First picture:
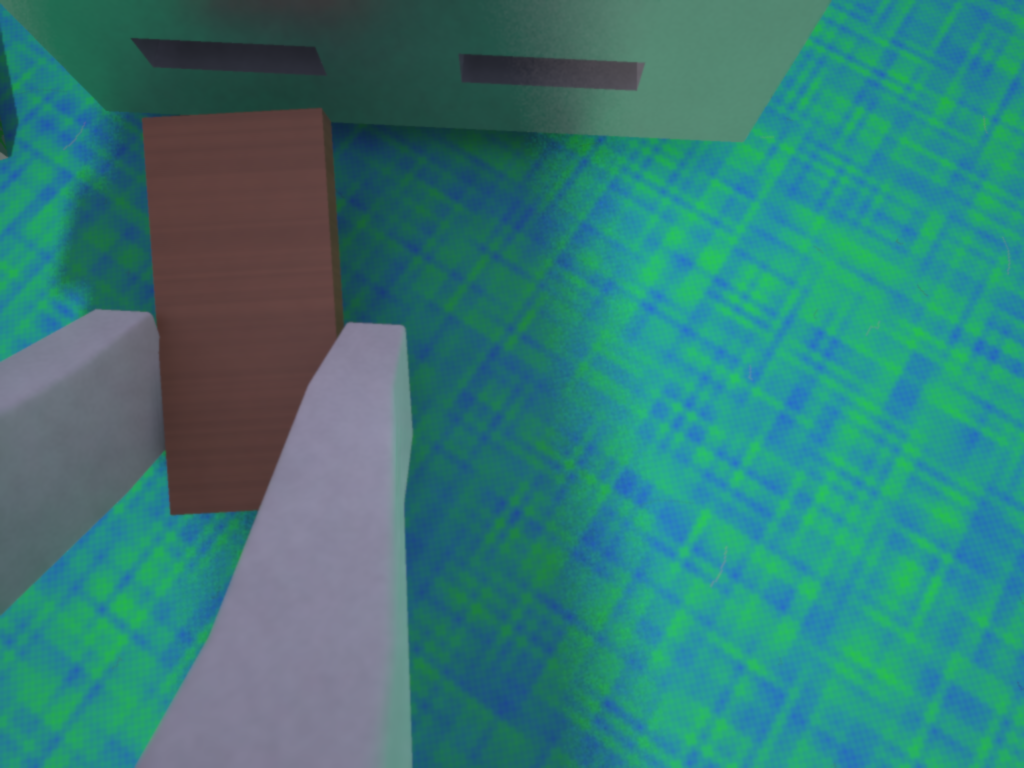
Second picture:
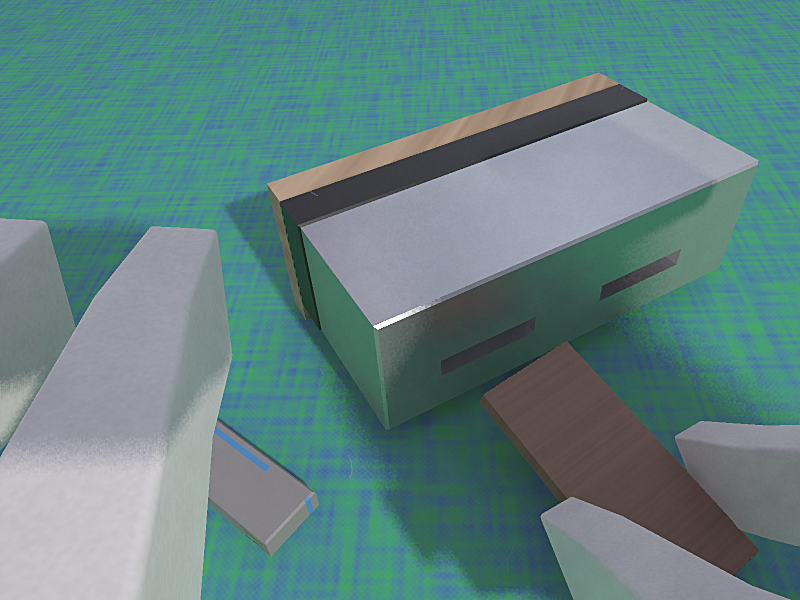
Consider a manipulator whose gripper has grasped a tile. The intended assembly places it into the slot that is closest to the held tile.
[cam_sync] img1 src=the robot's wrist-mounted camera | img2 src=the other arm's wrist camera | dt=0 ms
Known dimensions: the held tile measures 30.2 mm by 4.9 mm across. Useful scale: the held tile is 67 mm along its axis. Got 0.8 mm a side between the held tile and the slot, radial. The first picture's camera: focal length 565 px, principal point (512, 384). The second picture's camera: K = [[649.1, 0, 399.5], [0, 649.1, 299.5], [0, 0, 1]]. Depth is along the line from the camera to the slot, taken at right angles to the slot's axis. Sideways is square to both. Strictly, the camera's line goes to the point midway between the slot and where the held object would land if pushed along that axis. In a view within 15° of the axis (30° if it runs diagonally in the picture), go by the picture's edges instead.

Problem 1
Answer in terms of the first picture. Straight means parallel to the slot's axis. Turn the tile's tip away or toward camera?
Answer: away
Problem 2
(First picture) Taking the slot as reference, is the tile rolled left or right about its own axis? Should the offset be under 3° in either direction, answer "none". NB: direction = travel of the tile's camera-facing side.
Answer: none
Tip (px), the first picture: (238, 118)
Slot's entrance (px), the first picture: (231, 57)
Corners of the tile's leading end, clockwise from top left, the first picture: (141, 117), (321, 107), (330, 120), (159, 129)
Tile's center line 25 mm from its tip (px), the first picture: (248, 264)
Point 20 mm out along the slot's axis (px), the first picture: (211, 156)
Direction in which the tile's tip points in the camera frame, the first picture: [-0.06, -1.00, -0.02]
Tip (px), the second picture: (523, 370)
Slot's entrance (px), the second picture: (489, 346)
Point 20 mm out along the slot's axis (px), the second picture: (532, 394)
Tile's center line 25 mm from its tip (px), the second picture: (586, 444)
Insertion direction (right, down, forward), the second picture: [-0.48, -0.59, 0.65]
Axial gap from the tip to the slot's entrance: 12 mm
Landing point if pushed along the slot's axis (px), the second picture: (498, 342)
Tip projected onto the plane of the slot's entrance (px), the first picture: (250, 60)
